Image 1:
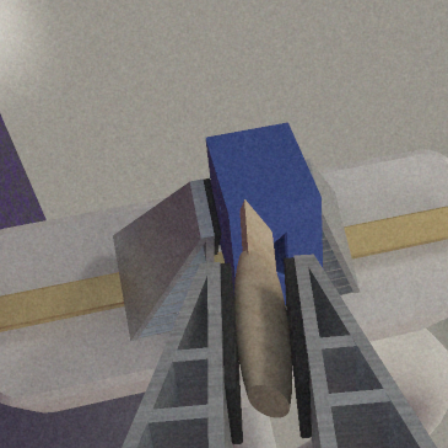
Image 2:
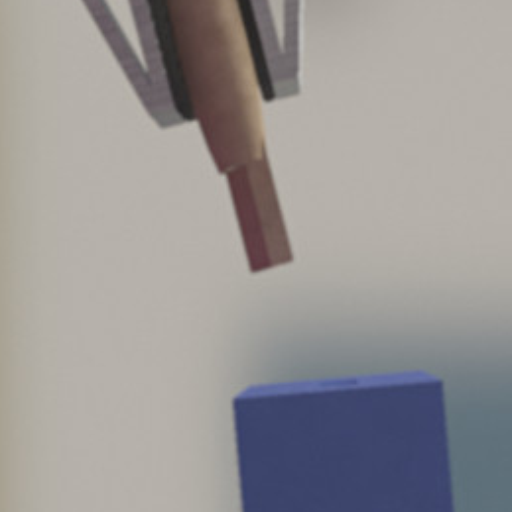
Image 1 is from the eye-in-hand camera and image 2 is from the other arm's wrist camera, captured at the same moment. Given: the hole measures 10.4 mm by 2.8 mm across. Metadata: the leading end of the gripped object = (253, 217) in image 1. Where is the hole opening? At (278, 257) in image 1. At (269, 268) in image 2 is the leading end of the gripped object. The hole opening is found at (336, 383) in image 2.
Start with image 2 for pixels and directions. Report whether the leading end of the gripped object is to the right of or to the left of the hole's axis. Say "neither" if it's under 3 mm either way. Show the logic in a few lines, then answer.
Leading end at (269, 268), hole at (336, 383)
Gap along the axis ≈ 11.4 mm
Pushed straight in, it lands at (278, 380)
Its miss has a component of 57.2 px to the left
Scale that way ≈ 10.64 px/mm
Offset = 57.2 / 10.64 = 5.4 mm
Final answer: Left
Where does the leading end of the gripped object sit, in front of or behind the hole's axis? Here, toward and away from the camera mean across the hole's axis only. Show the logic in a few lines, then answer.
Image 2: leading end at (269, 268), hole at (336, 383)
Image 1: leading end at (253, 217), hole at (278, 257)
Let g be the gap along the axis, d the offset away from image 2's camera, and s the offset to the right in image 2
s ≈ -5.4 mm
In image 2 it looks 12.2 mm out along the axis: 1.0 g + 0.04 d = 12.2
In image 1 it looks -7.2 mm out along the axis: 0.71 g - 0.7 d + 0.12 s = -7.2
Solving: g = 11.4 mm, d = 20.9 mm
Final answer: Behind
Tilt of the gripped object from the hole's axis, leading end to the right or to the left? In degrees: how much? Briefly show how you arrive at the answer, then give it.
Leading end at (269, 268)
20 mm back along its center line: (219, 77)
If it were straight, that would be at (251, 72)
The difference has a component of 32.2 px to the left
At about 9.91 px/mm, that's 32.2 / 9.91 = 3.2 mm
Its tail end leans asin(3.2 / 20) = 9° that way, so its leading end points to the right
Final answer: Right, 9°
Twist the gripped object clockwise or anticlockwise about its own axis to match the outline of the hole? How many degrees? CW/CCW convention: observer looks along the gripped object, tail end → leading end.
Clockwise, 28°
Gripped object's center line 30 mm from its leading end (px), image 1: (266, 375)
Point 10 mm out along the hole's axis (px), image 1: (292, 297)
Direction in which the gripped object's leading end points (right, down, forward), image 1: [-0.06, -0.60, 0.80]
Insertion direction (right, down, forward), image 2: [0.09, 1.00, 0.01]
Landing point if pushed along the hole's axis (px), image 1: (238, 173)
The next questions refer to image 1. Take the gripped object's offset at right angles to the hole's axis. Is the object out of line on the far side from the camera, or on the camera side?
On the camera side, 21.6 mm.
